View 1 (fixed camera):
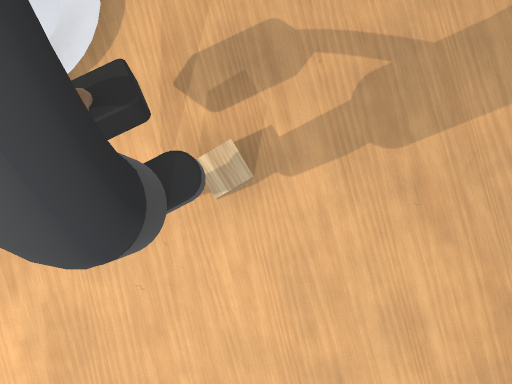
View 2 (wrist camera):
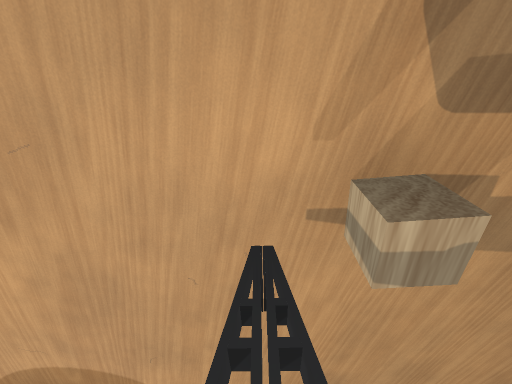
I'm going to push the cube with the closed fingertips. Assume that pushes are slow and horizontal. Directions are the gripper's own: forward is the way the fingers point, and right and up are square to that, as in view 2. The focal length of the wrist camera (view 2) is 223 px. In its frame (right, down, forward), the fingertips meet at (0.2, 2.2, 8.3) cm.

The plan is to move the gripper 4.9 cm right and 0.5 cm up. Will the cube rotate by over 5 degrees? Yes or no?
Yes

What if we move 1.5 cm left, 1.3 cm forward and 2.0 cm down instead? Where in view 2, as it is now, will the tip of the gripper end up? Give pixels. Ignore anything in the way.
(230, 264)
